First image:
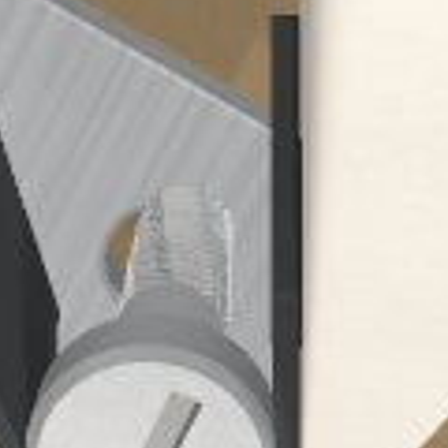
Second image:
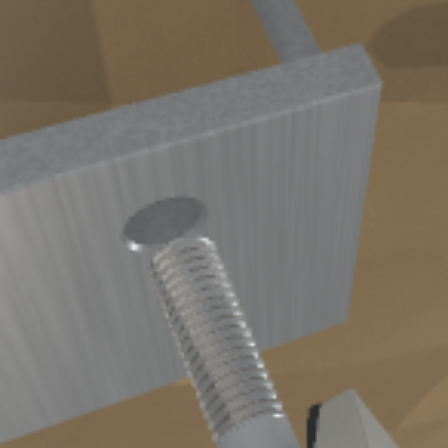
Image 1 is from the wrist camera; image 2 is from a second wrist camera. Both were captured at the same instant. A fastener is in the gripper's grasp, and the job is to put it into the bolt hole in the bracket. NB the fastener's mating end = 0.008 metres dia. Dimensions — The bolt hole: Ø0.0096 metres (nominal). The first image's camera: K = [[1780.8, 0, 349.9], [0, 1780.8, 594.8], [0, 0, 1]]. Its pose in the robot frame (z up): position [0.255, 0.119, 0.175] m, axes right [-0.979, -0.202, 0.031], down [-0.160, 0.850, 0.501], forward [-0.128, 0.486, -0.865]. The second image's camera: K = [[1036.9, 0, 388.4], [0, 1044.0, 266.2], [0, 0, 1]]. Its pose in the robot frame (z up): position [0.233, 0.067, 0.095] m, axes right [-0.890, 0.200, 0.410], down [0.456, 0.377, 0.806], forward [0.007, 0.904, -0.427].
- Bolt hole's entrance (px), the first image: (159, 264)
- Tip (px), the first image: (186, 230)
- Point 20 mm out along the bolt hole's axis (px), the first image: (144, 353)
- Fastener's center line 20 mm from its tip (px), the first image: (172, 321)
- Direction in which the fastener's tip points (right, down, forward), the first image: [-0.03, -0.50, 0.86]
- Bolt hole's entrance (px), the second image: (165, 225)
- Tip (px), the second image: (181, 255)
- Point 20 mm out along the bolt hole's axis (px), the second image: (222, 366)
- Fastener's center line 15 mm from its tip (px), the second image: (227, 370)
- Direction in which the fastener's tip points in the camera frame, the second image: [-0.41, -0.81, 0.43]
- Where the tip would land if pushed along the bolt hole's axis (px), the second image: (156, 195)
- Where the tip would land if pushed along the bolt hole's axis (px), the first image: (191, 198)
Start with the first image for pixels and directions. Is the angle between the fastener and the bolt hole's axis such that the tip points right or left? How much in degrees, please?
0°
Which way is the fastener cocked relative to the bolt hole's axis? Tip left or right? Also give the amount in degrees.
0°
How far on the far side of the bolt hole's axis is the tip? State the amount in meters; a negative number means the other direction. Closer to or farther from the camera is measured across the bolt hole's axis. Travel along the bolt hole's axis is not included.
-0.006
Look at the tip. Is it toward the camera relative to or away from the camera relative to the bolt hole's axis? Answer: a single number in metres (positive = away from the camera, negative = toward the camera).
-0.006
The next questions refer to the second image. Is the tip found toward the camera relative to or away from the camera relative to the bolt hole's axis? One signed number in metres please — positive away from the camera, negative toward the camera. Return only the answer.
-0.007
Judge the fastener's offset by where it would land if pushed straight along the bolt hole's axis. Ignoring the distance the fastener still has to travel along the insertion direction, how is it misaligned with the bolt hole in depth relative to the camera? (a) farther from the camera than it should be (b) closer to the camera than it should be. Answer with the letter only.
b
